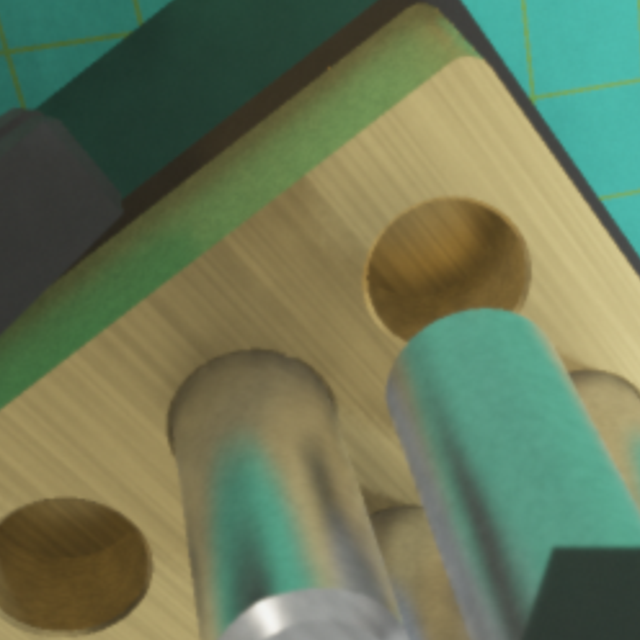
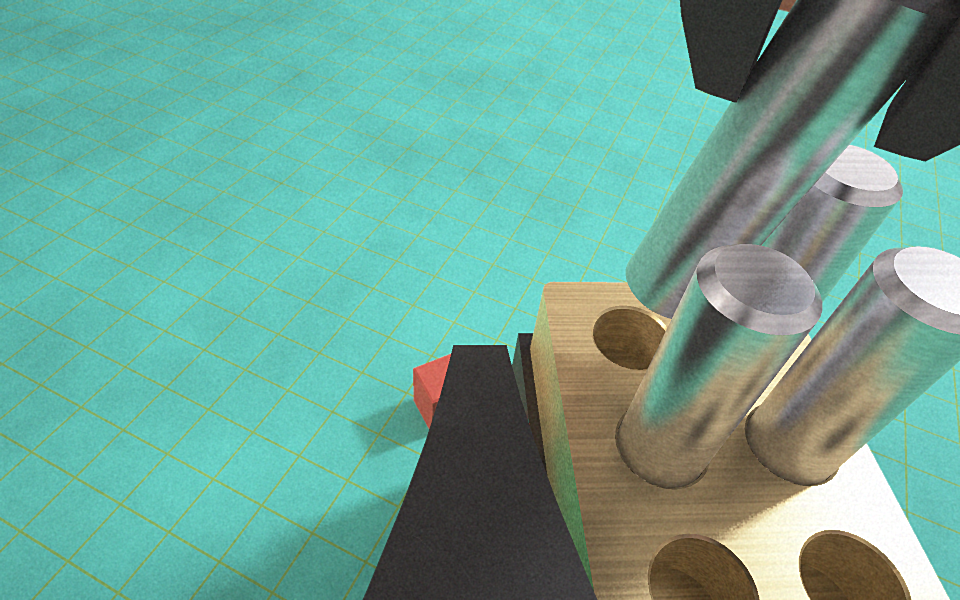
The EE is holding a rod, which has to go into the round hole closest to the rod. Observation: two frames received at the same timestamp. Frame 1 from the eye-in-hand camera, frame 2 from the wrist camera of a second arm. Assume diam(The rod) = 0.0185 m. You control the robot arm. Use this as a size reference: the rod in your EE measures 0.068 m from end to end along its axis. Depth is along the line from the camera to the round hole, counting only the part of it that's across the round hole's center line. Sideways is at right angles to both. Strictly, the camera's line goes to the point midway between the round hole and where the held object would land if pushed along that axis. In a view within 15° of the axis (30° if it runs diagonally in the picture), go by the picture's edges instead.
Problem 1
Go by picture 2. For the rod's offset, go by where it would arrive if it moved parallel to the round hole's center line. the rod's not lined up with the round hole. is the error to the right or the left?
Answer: to the right
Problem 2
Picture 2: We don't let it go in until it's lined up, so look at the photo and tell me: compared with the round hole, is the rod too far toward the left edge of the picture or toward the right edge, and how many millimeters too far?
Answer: Toward the right edge, 2 mm
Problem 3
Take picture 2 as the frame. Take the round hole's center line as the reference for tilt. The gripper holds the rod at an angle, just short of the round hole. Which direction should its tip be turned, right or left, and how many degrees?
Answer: Right, 10 degrees
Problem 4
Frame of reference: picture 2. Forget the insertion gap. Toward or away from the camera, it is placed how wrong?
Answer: Too much toward the camera
